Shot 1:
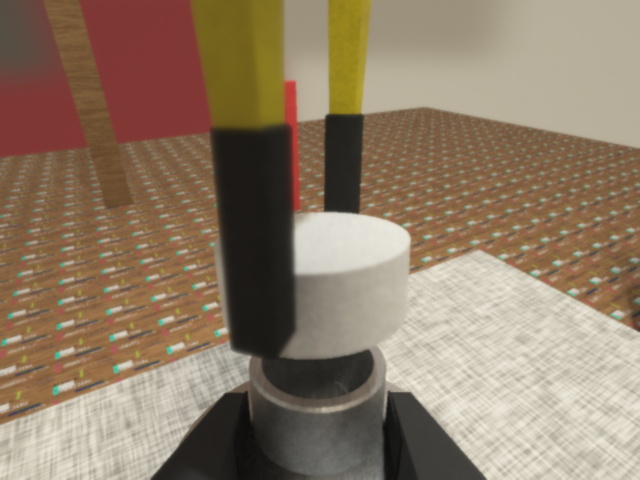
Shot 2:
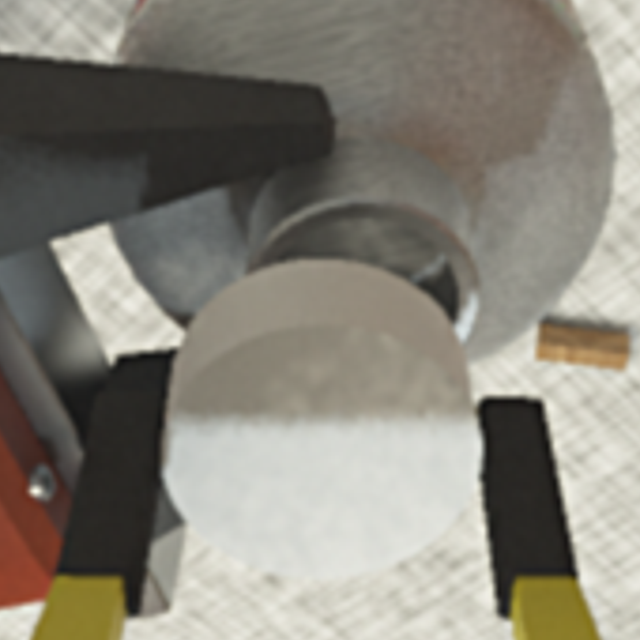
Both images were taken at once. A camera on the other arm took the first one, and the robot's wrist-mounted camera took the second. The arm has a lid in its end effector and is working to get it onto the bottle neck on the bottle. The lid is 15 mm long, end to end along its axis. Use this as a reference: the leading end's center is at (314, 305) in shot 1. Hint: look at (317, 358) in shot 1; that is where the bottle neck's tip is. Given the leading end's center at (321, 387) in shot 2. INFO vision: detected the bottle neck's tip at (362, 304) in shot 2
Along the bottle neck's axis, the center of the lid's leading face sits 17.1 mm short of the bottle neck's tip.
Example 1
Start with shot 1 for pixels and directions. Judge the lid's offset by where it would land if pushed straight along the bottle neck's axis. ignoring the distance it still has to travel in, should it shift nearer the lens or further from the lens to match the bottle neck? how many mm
further from the lens, 5.4 mm
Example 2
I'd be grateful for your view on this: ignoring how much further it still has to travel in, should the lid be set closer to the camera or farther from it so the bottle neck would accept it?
farther
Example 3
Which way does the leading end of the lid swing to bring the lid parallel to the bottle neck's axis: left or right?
left
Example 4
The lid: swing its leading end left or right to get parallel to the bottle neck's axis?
left
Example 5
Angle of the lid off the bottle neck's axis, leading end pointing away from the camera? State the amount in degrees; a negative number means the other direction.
-1
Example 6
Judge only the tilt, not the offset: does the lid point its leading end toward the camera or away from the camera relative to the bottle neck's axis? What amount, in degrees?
toward, 1 degree
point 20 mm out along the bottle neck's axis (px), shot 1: (317, 280)
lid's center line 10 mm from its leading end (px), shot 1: (312, 258)
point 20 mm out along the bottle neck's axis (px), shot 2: (365, 394)
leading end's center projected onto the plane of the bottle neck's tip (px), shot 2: (322, 310)
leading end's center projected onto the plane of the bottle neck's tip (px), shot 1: (315, 374)
